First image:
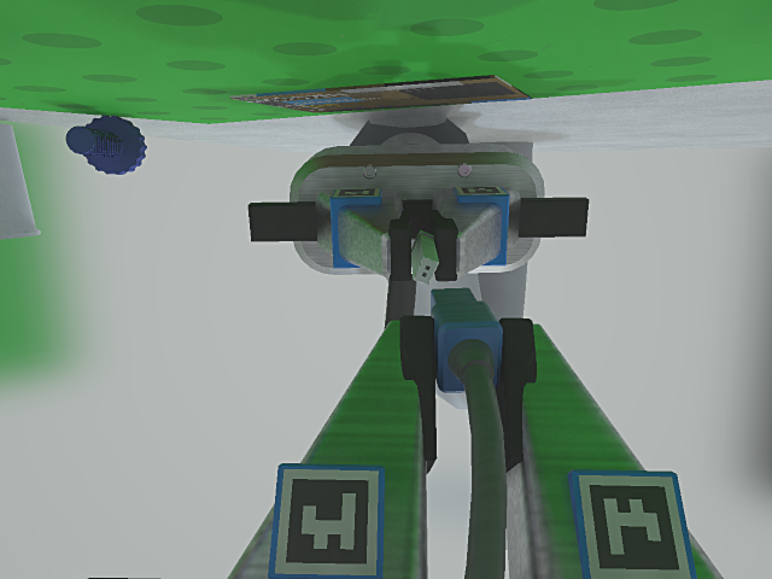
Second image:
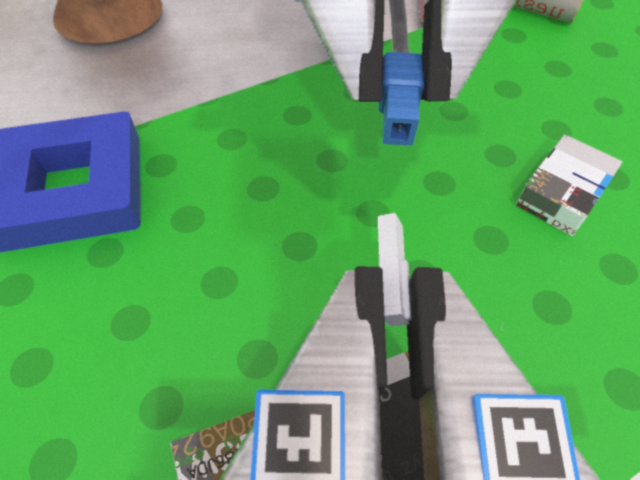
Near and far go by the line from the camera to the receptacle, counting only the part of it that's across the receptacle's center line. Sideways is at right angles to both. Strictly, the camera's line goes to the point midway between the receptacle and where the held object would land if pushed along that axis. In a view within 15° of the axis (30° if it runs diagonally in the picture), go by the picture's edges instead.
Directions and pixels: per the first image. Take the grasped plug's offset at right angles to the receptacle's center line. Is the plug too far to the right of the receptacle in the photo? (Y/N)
N

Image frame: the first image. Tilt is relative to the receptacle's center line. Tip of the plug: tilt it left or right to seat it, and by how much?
Right by 4°

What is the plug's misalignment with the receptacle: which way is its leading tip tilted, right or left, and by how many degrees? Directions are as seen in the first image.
Left, 4 degrees

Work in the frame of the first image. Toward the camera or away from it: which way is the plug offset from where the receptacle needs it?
Toward
